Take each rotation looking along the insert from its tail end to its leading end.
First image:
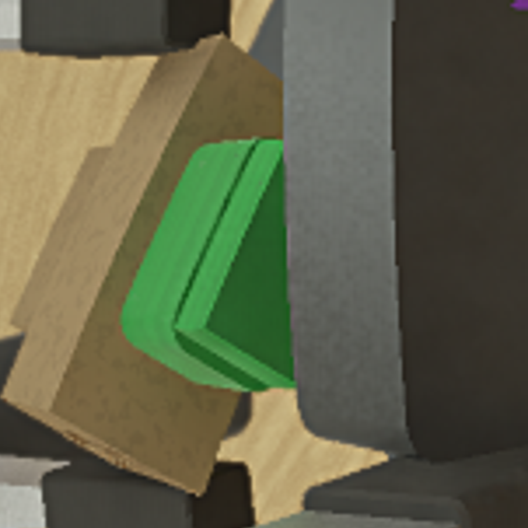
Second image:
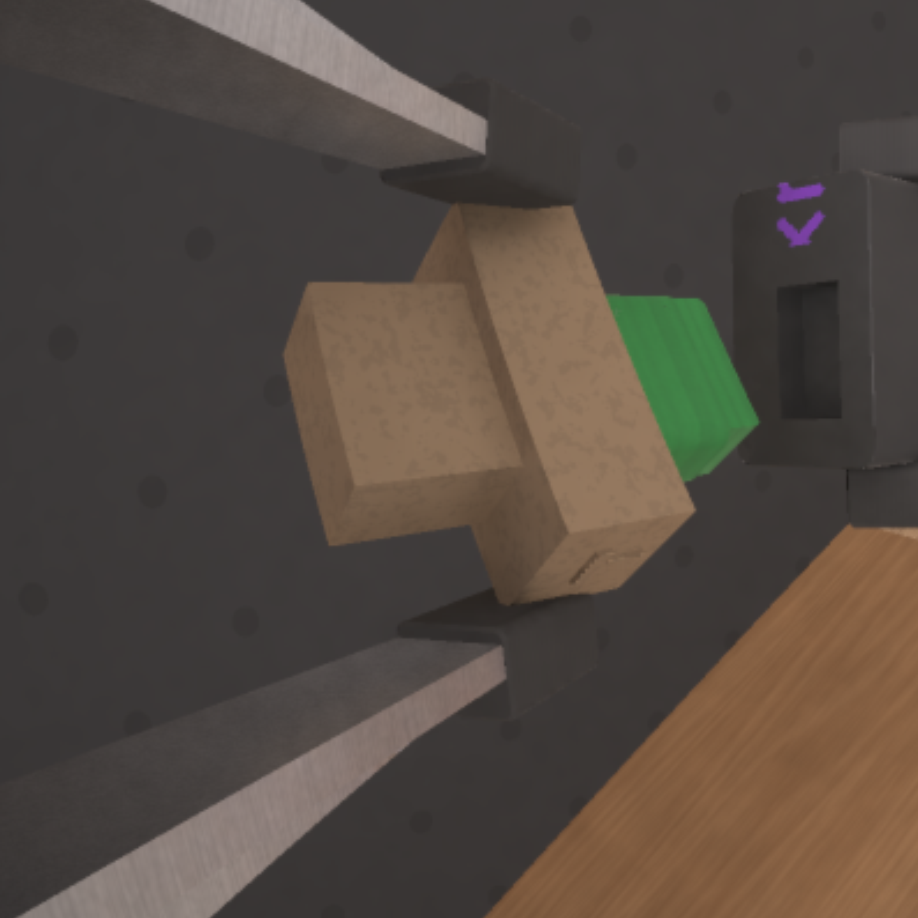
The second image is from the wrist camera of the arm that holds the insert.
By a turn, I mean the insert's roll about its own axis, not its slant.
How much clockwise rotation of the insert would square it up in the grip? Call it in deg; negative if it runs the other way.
32

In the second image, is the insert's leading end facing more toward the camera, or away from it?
away
